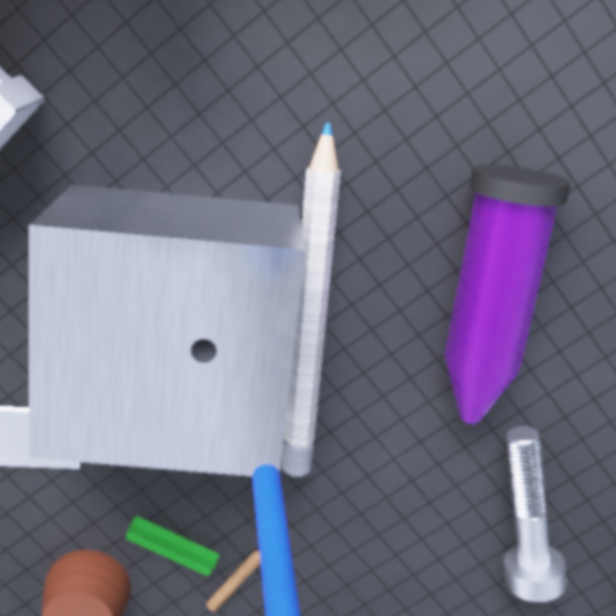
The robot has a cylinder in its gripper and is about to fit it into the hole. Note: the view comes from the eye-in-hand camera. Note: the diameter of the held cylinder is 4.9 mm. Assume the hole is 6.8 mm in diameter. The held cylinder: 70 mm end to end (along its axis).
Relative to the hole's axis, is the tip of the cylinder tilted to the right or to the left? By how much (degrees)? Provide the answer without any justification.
left, 4.8°
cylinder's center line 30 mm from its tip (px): (281, 605)
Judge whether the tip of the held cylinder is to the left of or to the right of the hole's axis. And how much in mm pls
right, 15 mm
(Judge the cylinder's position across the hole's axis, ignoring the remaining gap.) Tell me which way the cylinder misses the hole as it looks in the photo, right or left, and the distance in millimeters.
Right, 15 millimeters
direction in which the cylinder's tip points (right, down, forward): [-0.07, -0.39, 0.92]
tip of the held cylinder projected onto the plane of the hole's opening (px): (266, 340)
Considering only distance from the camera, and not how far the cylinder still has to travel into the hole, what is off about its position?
It is too close to the camera
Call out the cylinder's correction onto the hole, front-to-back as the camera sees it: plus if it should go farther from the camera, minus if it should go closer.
+4 mm
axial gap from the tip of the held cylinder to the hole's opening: 60 mm
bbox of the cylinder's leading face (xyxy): [252, 464, 279, 486]
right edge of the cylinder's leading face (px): (279, 476)
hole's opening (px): (203, 350)
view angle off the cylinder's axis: 37.4°
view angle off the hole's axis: 24.7°
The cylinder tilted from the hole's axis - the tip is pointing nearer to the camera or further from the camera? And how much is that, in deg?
nearer, 3.8°
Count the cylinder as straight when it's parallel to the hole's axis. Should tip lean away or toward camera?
away
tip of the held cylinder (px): (266, 475)
